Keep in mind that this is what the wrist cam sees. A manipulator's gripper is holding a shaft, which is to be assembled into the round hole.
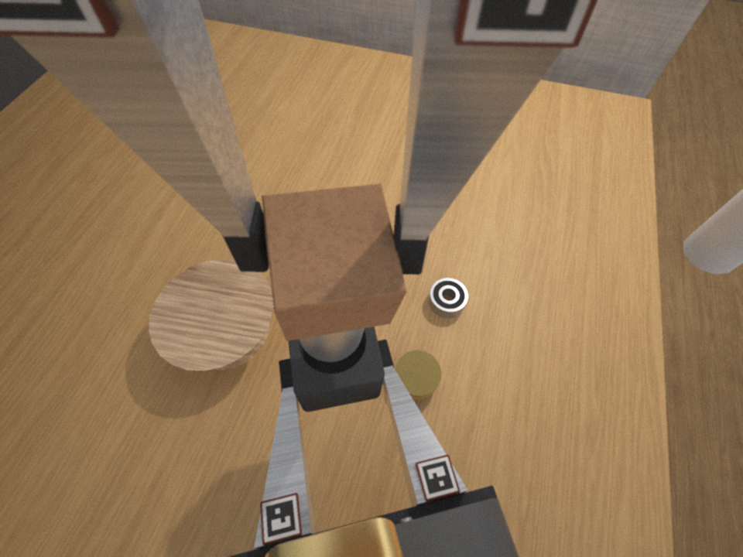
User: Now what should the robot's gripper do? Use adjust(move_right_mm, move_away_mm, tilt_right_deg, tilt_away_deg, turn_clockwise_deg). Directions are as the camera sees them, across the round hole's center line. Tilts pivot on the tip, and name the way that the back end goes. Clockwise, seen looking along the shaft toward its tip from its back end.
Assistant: adjust(0.4, 3.3, -2, 8, 0)
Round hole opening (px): (332, 340)
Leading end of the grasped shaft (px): (330, 329)
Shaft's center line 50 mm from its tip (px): (331, 294)
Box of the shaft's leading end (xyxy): [298, 299, 362, 361]
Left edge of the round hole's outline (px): (299, 345)
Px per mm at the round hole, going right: 1.9
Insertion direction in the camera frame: [-0.05, 0.50, 0.86]
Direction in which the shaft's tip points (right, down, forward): [-0.11, 0.38, 0.92]
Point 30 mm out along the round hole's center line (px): (329, 317)
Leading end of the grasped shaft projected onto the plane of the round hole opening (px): (332, 346)
